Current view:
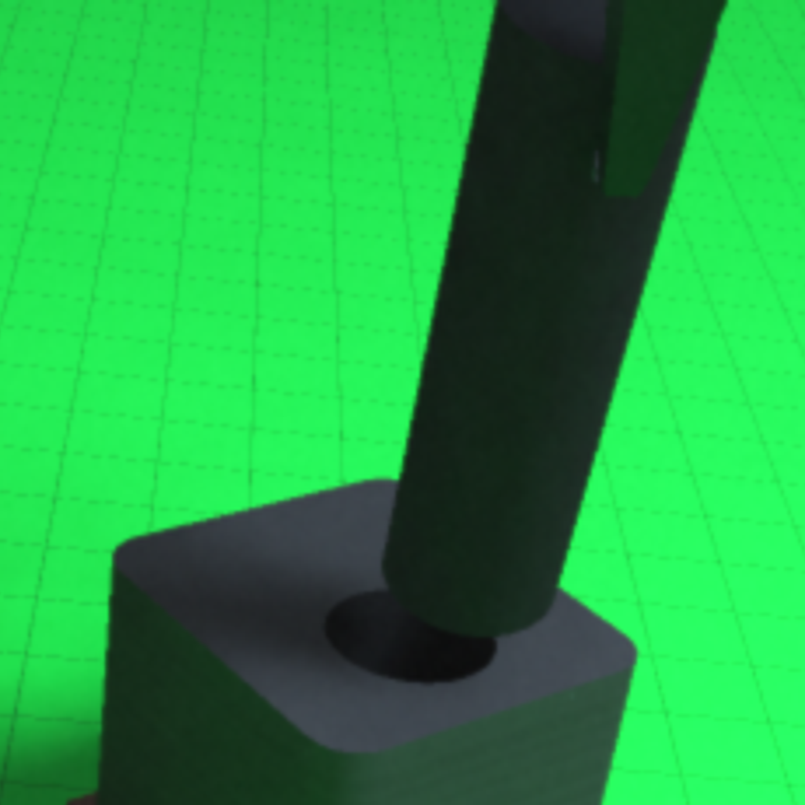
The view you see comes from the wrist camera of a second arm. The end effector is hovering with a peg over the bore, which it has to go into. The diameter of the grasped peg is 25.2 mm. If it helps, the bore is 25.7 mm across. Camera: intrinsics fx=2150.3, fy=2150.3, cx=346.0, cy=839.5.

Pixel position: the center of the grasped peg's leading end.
x=469, y=575
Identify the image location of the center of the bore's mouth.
x=410, y=635
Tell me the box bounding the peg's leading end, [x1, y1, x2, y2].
[382, 516, 556, 636]
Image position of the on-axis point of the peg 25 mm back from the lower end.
x=503, y=435
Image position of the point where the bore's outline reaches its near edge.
x=402, y=681
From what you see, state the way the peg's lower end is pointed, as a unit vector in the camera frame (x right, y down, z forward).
[-0.14, 0.65, 0.74]
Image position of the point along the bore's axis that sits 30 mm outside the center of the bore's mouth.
x=440, y=451
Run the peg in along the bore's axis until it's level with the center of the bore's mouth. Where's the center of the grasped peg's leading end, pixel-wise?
x=455, y=655
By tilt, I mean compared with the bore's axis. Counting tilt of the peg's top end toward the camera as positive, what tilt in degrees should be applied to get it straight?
-11°
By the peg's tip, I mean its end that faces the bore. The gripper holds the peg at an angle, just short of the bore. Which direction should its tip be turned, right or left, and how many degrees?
Right, 3 degrees
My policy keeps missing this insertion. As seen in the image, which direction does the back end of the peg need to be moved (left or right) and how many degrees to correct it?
Left, 3 degrees
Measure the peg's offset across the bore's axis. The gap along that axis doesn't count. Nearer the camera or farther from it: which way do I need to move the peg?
Farther from it.
